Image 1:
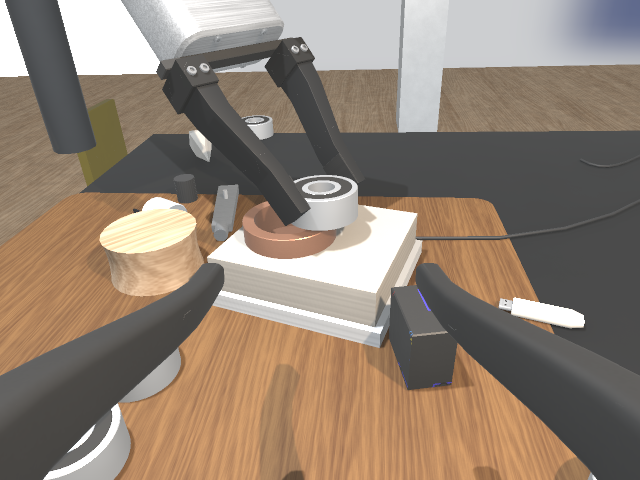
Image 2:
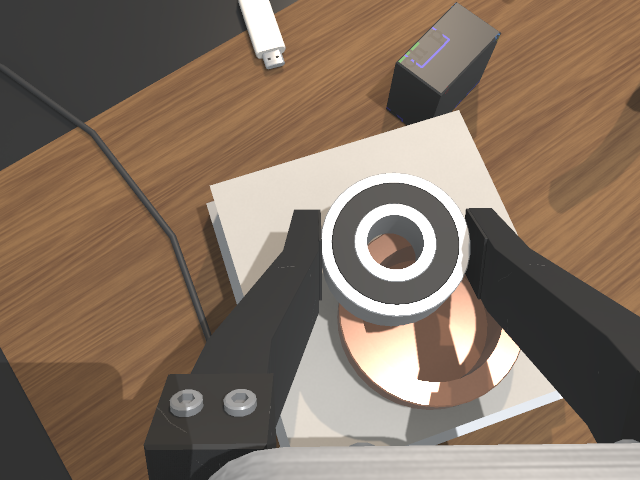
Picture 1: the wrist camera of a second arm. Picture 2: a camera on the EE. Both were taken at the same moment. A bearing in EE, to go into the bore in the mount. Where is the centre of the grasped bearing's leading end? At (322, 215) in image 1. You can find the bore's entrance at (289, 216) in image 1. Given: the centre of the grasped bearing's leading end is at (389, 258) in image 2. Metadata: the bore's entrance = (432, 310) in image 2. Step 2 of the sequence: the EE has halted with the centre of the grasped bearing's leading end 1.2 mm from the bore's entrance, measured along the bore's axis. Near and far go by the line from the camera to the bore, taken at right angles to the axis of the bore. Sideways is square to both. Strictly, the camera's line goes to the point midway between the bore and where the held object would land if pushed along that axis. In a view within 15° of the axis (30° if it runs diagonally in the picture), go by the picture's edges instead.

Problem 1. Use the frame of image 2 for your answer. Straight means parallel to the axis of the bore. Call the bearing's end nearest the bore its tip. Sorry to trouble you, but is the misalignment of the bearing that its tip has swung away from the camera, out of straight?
Yes

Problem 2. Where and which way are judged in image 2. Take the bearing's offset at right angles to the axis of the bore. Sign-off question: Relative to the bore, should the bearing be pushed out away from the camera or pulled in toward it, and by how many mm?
In toward the camera, 7.2 mm

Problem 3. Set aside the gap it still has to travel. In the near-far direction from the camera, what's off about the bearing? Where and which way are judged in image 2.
It's too far from the camera.

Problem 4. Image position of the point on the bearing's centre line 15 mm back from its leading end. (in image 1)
(321, 191)

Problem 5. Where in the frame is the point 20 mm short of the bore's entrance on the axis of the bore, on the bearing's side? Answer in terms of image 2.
(445, 294)

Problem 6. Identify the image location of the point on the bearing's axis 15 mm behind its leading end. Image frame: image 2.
(394, 244)

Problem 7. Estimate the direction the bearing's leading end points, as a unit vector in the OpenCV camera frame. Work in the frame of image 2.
[0.02, 0.28, 0.96]

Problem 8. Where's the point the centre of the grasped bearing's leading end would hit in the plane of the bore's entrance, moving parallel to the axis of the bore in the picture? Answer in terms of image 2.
(389, 259)

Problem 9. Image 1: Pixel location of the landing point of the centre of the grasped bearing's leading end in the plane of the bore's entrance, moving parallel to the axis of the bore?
(322, 216)
